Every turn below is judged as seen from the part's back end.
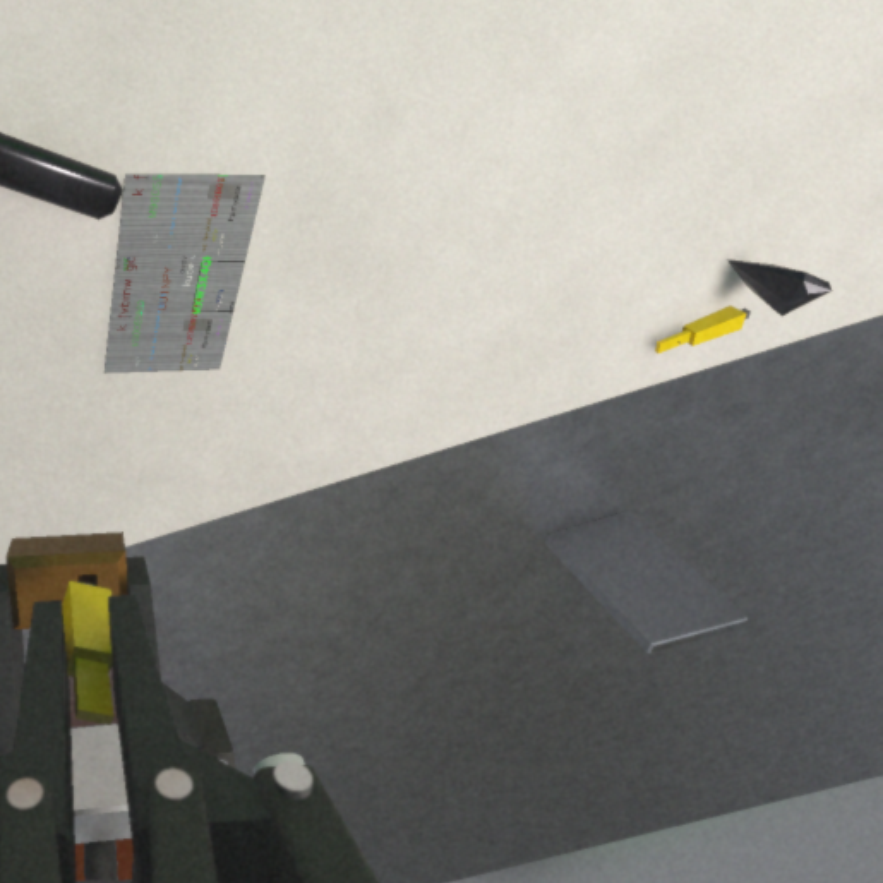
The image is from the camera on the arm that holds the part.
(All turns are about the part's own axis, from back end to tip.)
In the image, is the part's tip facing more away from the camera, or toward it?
away
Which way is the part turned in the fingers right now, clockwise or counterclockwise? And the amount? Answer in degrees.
19° clockwise
